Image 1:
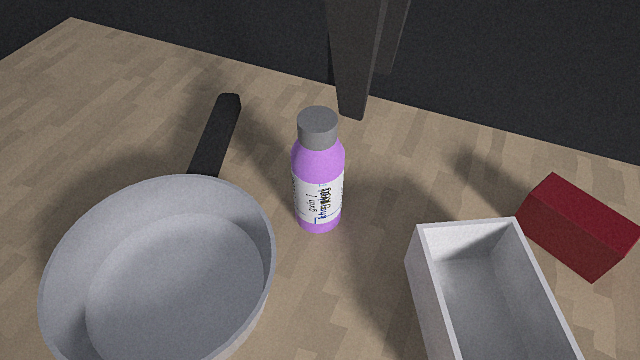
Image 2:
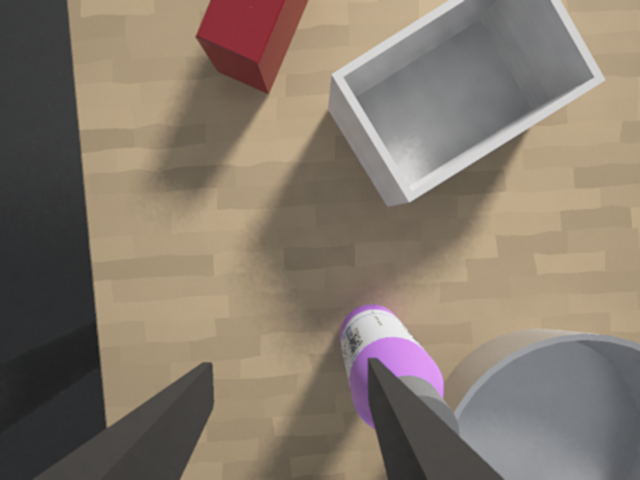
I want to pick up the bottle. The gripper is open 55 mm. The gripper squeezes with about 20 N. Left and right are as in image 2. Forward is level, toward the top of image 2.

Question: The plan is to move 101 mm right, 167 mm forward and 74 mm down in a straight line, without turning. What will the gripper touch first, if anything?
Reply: The tray
